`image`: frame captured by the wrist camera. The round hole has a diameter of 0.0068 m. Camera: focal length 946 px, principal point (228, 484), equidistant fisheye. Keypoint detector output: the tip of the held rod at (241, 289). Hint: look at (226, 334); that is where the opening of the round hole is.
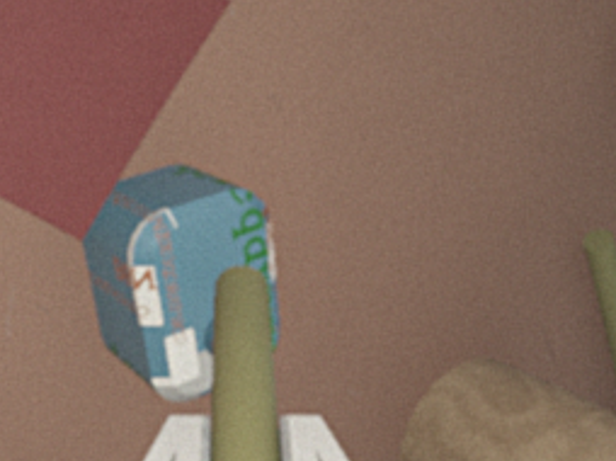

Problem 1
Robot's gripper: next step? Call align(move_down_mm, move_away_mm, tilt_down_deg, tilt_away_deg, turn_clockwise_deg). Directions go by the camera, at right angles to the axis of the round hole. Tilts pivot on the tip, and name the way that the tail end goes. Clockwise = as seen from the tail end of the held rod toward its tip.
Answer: align(5.9, 5.4, -24, 22, 0)
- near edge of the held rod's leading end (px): (222, 272)
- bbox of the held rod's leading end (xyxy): [214, 265, 267, 312]
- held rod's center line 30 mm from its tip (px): (244, 434)
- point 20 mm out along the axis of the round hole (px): (317, 396)
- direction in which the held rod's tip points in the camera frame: [0.00, -0.64, 0.77]
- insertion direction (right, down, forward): [-0.53, -0.47, 0.71]
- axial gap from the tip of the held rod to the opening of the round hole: 4.4 mm
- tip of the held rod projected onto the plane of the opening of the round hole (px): (222, 278)
